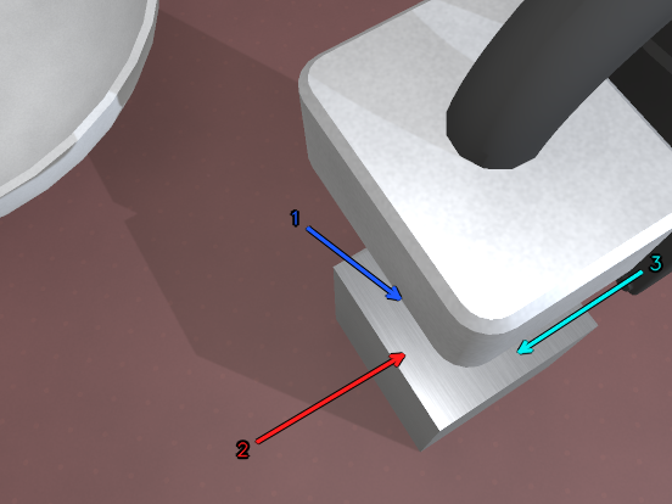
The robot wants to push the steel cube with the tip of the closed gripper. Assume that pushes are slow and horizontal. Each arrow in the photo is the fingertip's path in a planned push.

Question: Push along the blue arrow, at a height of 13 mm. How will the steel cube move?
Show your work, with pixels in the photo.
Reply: The push goes from [308, 228] to [398, 297].
In the photo, it goes mostly right.
The center of mass is at [450, 321]. Projected to the push's height, it's at [445, 332].
The push's line passes through the center of mass.
Pushing right, through the center of mass, slides it with almost no turn.
Answer: It slides along with almost no turn.
